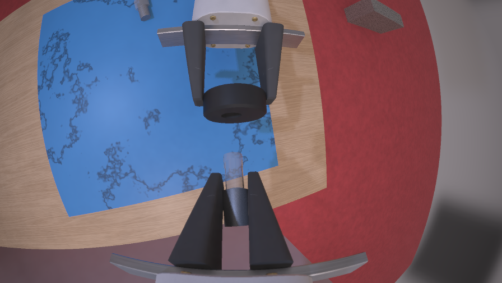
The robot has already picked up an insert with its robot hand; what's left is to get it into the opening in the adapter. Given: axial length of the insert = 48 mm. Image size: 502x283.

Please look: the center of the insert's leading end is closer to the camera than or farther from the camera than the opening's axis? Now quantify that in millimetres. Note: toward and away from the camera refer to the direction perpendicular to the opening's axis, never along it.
Can't tell exactly from this view: probably between 10.0 mm closer and 2.0 mm farther. I'd look again from closer, or from another side.

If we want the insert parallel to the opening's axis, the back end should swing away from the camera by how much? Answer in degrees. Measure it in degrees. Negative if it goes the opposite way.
+15

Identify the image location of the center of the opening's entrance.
[231, 115]

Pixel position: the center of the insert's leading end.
[232, 155]

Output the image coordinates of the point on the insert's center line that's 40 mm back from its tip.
[236, 213]

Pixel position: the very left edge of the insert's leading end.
[223, 155]

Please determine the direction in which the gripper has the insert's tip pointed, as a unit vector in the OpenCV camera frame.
[-0.09, -0.92, 0.38]

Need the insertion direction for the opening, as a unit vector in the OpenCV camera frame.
[-0.07, -0.99, 0.13]

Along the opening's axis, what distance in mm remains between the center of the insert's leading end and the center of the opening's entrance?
28.5 mm

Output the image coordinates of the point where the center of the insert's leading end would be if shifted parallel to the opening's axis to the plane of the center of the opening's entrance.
[230, 115]
